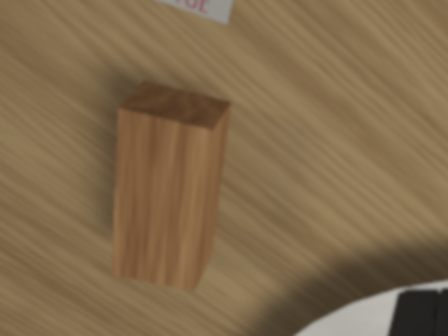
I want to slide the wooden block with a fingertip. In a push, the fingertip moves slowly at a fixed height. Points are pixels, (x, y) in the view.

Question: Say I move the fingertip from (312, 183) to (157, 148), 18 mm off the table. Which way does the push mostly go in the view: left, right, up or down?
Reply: left

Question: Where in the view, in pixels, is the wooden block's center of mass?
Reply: (170, 190)

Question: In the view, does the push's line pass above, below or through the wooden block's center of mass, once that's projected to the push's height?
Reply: Above it

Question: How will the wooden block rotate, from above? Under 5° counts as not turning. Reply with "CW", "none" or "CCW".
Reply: CCW
